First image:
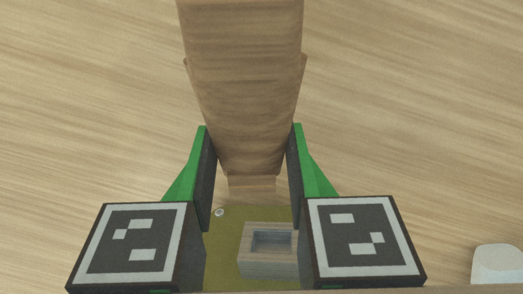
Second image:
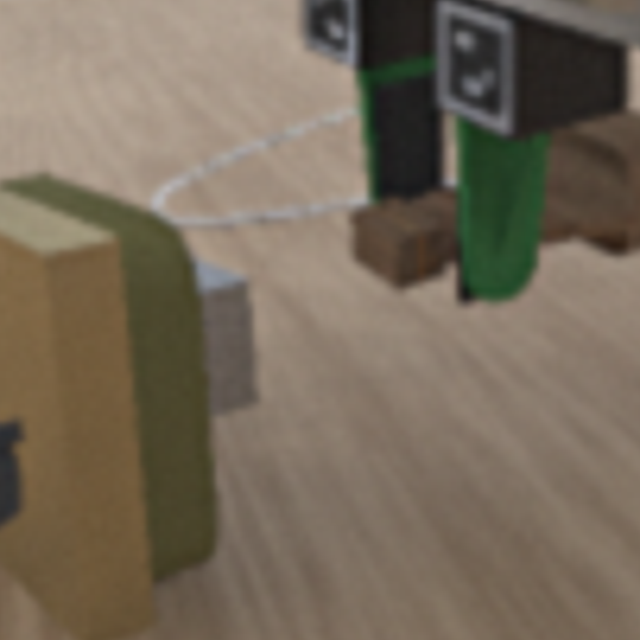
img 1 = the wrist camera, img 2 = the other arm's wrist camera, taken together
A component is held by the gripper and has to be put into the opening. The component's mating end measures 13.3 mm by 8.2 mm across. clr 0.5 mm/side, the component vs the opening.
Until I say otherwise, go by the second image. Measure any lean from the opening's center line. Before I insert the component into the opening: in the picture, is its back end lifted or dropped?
Lifted
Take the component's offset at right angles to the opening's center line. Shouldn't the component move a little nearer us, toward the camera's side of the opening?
Yes
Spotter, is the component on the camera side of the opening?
No
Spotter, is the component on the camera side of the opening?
No
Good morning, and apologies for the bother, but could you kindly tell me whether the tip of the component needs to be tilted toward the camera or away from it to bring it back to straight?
Toward
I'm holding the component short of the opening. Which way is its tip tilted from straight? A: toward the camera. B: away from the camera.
B
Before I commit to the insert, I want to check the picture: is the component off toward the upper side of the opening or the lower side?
It's off toward the upper side in the picture.
